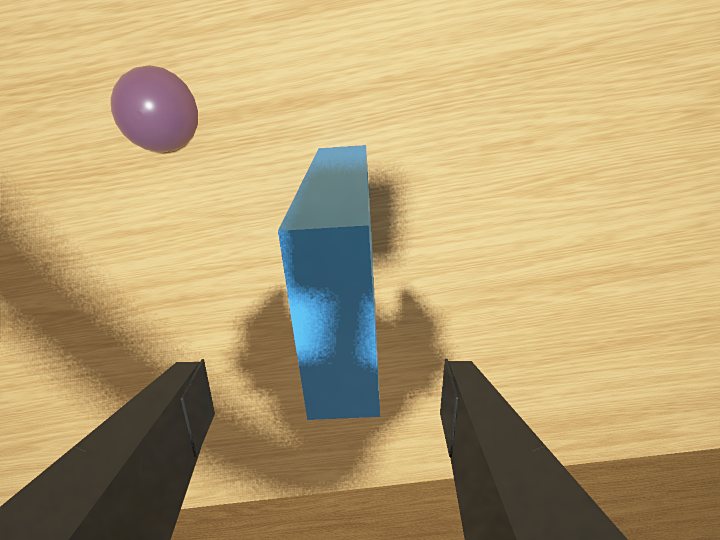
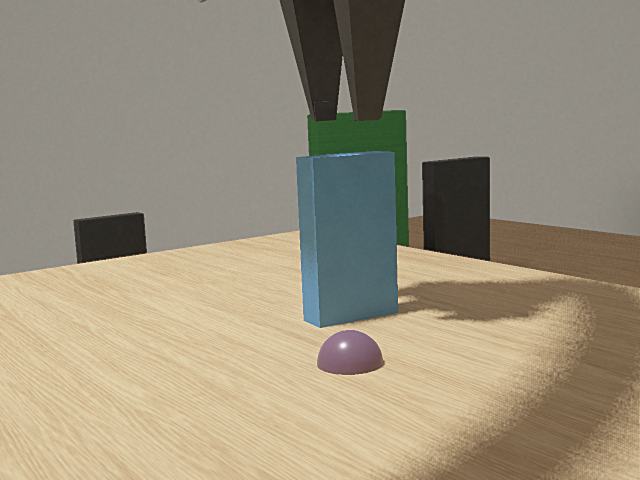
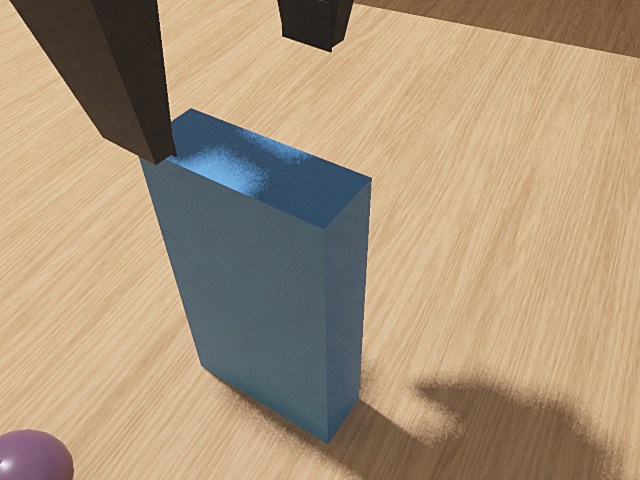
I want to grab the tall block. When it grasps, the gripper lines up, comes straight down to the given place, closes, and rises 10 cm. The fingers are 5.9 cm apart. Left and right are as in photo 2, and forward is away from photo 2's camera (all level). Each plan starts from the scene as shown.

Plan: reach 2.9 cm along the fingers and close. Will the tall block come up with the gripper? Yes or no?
Yes

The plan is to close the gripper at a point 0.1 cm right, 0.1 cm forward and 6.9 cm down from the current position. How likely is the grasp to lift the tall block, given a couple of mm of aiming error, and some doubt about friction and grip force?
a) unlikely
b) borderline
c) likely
c

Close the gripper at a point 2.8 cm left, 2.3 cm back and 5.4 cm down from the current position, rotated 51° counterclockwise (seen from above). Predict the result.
It slips out as the fingers close.

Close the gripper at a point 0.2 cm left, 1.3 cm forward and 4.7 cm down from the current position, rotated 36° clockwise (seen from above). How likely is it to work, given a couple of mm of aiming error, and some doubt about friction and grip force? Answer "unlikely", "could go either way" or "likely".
unlikely

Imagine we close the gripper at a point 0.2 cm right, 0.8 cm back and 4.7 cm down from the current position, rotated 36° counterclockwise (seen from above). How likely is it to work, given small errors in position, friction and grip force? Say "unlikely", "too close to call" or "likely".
too close to call

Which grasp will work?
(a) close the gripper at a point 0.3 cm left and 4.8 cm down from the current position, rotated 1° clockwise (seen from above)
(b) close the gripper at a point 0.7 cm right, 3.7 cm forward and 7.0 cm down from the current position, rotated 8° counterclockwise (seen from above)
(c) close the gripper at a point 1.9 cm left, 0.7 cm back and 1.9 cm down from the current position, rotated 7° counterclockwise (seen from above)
(a)
